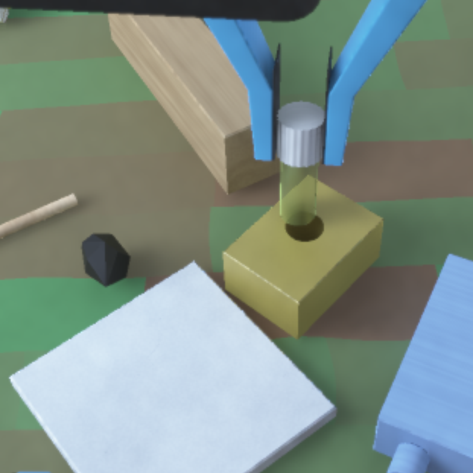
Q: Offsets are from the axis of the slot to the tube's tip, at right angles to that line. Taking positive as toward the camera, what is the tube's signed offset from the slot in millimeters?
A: -4.0 mm
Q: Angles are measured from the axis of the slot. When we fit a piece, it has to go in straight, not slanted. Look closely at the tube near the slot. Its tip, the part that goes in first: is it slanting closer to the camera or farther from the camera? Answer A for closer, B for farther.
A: A
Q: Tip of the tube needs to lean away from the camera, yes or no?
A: Yes
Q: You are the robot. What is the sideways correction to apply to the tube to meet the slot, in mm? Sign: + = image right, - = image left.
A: +2.3 mm
